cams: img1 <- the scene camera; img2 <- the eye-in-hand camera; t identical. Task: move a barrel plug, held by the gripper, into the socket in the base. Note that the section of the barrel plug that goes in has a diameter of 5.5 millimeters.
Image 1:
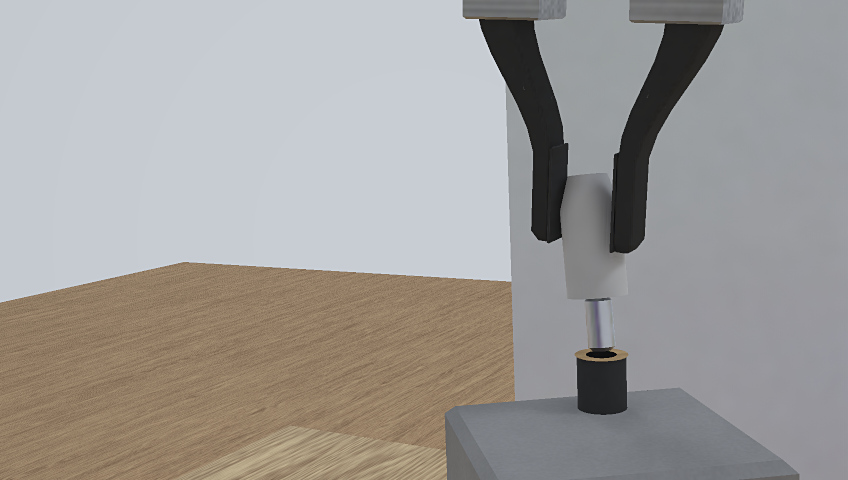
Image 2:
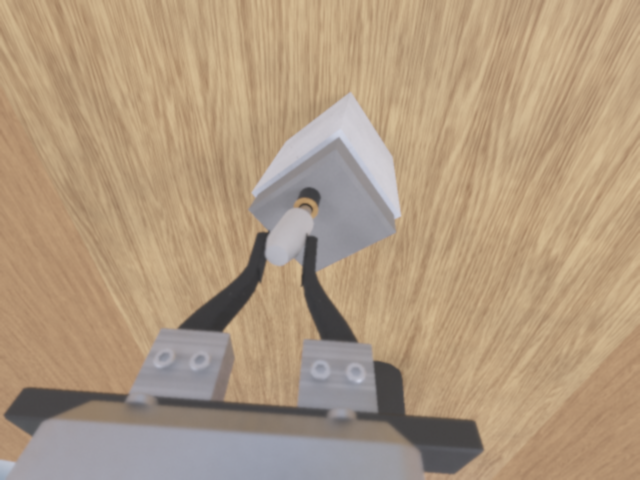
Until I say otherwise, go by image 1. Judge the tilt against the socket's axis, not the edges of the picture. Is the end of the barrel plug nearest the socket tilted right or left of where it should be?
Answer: right
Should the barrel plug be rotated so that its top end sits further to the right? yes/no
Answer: yes
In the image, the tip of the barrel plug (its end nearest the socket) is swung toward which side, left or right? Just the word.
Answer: right
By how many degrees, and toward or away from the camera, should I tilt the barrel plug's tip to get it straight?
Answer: 7 degrees, away from the camera.
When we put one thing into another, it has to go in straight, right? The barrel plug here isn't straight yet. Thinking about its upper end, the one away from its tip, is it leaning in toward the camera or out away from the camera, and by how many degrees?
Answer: Out away from the camera, 7 degrees.
